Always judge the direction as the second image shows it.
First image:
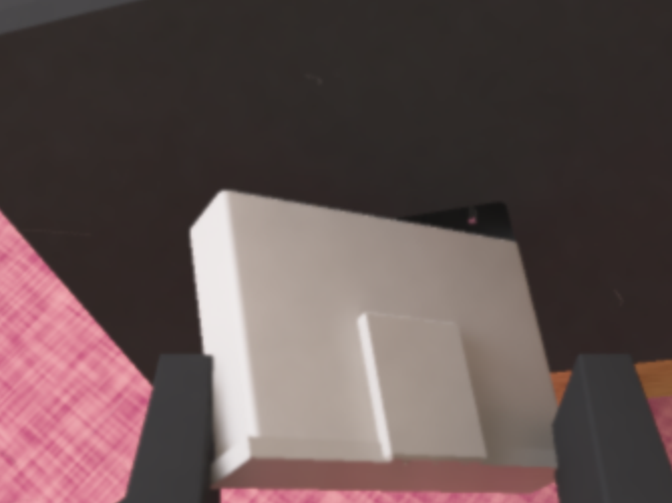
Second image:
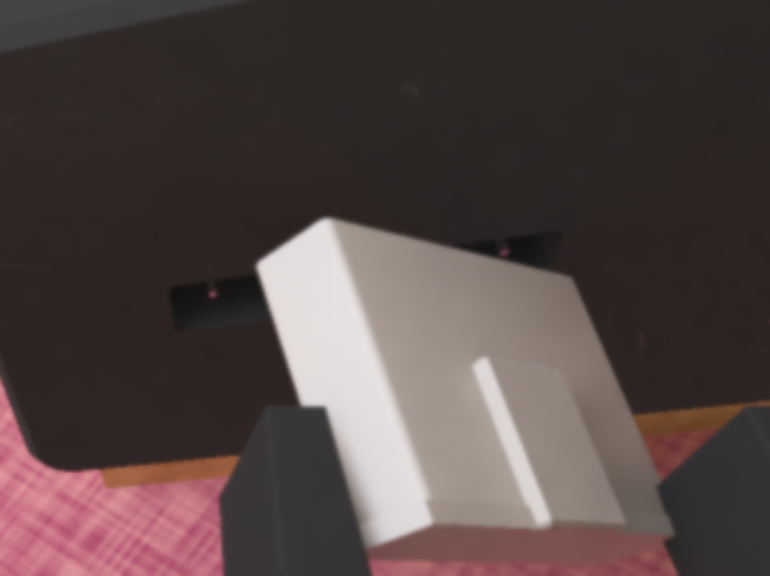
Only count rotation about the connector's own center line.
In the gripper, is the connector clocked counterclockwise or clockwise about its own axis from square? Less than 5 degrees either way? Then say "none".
Clockwise
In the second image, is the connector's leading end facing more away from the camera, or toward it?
Away
